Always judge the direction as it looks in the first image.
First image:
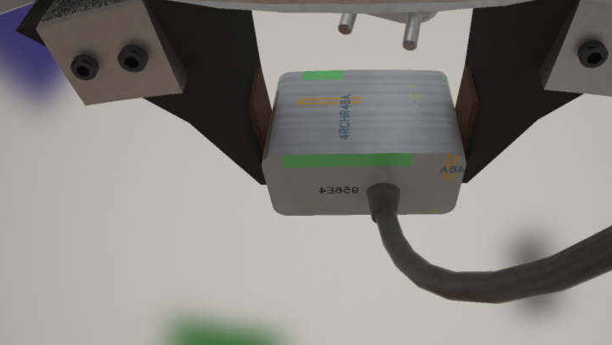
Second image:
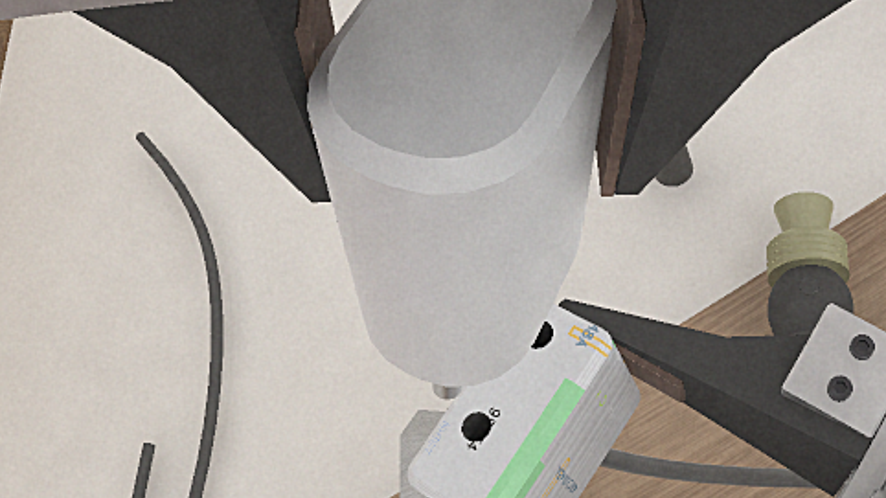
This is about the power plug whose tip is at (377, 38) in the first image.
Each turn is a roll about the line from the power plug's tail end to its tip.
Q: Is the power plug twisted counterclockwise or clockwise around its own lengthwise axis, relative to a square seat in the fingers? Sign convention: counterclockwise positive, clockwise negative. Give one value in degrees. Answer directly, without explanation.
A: +26
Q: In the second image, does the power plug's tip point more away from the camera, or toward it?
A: Away
